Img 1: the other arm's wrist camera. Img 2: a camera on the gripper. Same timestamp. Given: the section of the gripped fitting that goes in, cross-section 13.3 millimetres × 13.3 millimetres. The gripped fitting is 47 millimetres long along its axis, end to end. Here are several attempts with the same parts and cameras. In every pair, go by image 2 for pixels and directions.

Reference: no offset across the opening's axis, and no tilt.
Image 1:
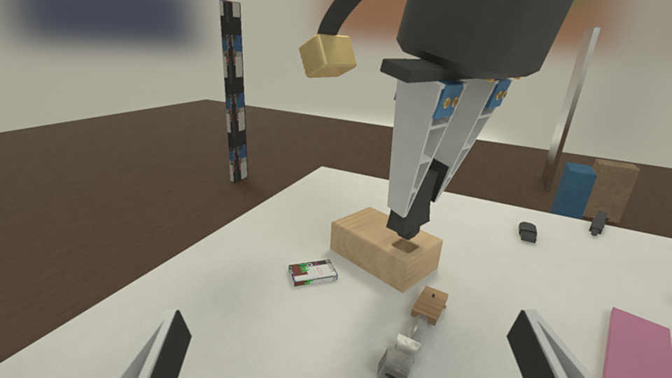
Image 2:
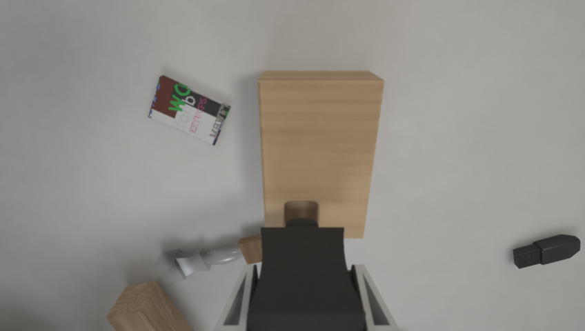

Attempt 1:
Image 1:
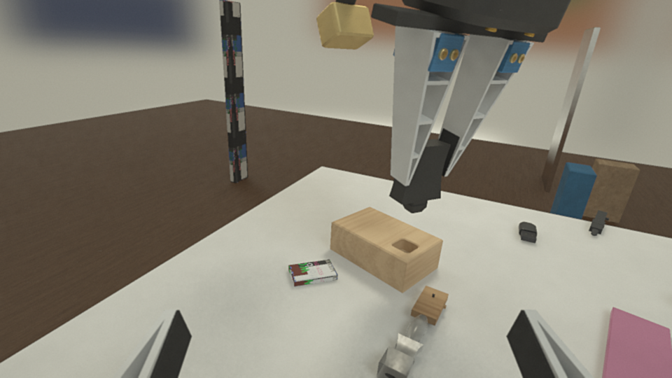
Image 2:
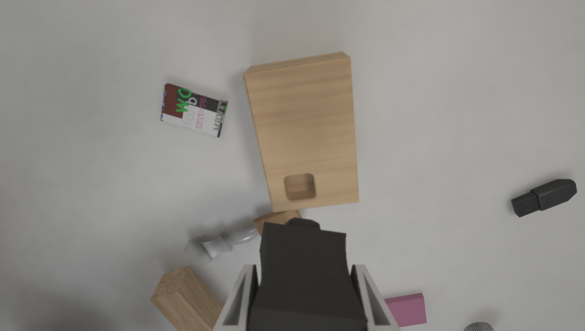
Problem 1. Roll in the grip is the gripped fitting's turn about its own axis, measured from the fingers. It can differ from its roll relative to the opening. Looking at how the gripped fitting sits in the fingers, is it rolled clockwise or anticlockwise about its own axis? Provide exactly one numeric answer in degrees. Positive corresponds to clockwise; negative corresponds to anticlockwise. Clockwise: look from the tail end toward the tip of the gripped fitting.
10
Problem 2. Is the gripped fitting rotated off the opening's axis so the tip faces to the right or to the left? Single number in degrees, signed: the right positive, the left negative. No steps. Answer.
-1
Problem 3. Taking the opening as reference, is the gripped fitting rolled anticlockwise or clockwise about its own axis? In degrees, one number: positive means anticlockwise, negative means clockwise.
-18
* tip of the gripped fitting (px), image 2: (301, 227)
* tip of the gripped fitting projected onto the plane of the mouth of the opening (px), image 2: (300, 191)

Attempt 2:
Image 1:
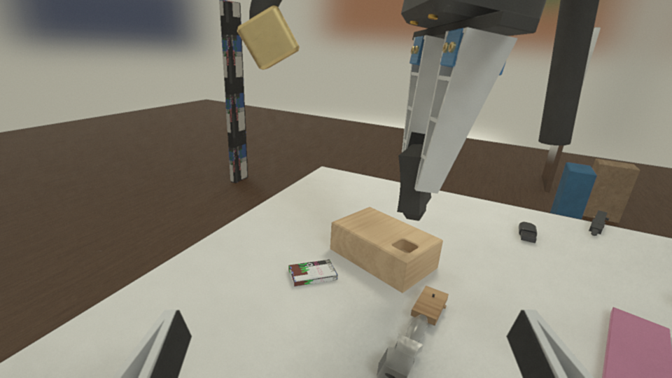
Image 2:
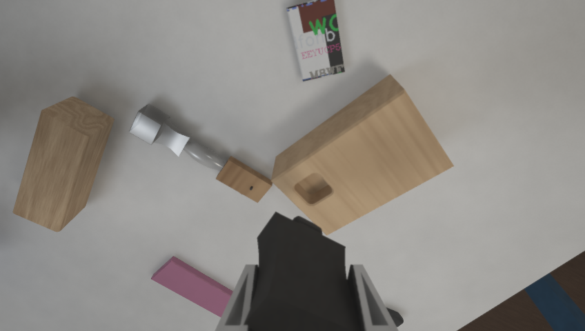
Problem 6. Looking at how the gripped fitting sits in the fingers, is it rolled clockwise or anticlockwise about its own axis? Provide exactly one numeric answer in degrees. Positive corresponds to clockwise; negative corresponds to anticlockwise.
32
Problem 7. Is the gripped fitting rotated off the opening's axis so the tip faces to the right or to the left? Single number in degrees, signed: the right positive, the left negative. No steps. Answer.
-3
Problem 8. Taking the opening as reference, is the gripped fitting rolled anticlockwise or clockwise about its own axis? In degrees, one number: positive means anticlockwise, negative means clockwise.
19
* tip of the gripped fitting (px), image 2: (300, 227)
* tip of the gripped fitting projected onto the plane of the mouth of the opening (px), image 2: (302, 192)

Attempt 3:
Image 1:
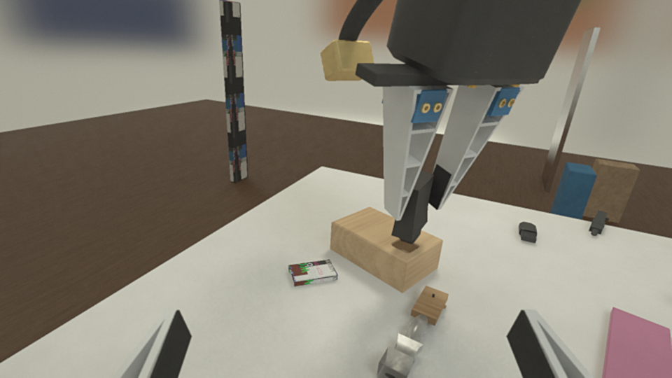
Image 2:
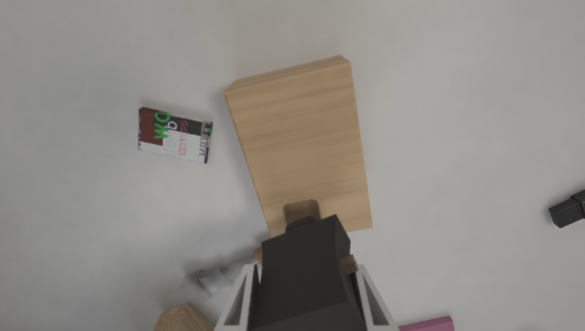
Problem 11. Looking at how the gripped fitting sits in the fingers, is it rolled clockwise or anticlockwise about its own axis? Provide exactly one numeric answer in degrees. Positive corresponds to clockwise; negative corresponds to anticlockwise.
-27
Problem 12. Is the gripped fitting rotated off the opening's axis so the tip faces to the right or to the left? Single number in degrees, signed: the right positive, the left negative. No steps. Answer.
3
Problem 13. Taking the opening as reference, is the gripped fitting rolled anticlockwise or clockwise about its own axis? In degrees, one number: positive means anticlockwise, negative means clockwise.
14
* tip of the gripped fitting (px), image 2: (305, 226)
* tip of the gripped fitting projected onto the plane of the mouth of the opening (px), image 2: (305, 219)

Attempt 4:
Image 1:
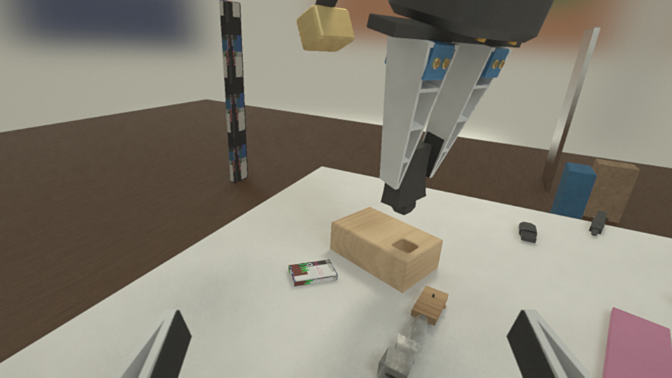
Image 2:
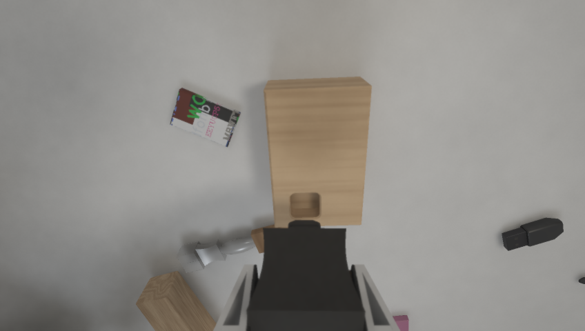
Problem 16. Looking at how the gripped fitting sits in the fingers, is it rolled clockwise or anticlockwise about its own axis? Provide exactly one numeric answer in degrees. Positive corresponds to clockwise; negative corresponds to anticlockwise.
-1
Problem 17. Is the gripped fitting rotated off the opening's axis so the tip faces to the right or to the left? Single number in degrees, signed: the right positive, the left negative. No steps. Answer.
1
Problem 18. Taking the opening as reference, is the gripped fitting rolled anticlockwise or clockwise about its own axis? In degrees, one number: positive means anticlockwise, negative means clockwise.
-1
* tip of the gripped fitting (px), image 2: (304, 228)
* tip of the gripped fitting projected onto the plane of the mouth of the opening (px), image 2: (302, 197)
